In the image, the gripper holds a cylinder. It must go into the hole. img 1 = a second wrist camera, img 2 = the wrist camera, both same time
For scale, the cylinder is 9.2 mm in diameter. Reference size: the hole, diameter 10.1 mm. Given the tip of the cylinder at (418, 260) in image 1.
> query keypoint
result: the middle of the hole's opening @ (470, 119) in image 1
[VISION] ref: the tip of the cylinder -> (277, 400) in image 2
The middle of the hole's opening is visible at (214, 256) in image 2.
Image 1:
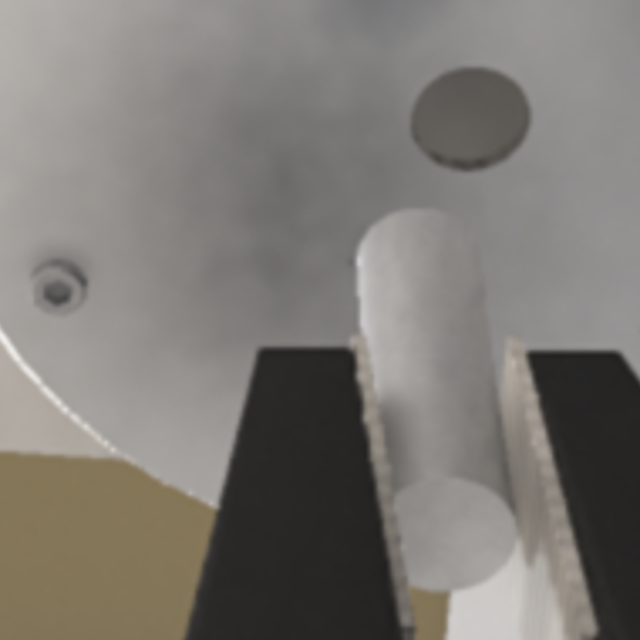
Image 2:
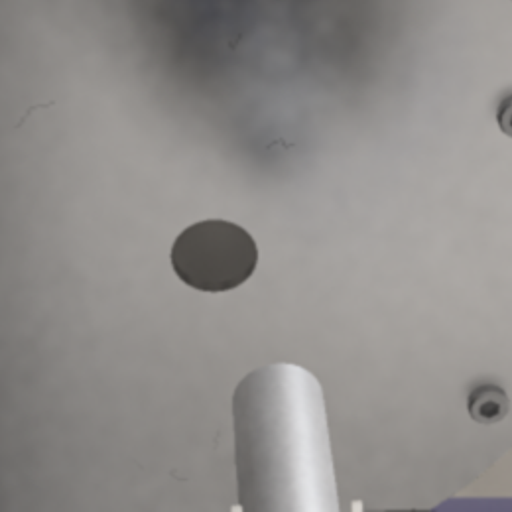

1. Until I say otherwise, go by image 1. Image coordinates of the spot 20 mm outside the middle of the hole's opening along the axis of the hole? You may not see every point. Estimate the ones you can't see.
(497, 242)
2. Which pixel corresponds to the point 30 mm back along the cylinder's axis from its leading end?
(441, 498)
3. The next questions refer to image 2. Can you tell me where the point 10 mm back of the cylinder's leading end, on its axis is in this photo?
(284, 469)
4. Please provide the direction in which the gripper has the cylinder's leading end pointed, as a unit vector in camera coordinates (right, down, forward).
[-0.10, -0.42, 0.90]
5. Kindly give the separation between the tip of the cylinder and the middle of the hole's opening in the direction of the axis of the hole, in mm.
24.4 mm
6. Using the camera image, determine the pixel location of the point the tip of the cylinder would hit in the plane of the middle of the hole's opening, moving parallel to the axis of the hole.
(271, 260)
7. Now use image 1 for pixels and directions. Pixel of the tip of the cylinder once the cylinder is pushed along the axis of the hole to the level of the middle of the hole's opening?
(393, 108)
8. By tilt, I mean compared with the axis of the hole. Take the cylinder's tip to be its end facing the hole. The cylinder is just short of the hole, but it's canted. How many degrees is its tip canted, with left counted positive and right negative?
-2.1°
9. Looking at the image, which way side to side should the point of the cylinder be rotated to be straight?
Left
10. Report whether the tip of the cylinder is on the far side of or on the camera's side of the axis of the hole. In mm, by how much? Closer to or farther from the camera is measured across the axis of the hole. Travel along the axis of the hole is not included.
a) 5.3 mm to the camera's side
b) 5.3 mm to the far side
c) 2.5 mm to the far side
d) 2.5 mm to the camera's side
d
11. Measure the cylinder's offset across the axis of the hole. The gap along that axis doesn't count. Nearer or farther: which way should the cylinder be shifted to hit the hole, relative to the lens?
Farther
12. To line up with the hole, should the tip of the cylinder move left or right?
right
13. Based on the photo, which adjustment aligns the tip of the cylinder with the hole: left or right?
right
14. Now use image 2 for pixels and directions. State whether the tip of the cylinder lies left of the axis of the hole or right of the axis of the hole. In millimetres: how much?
right, 6.6 mm
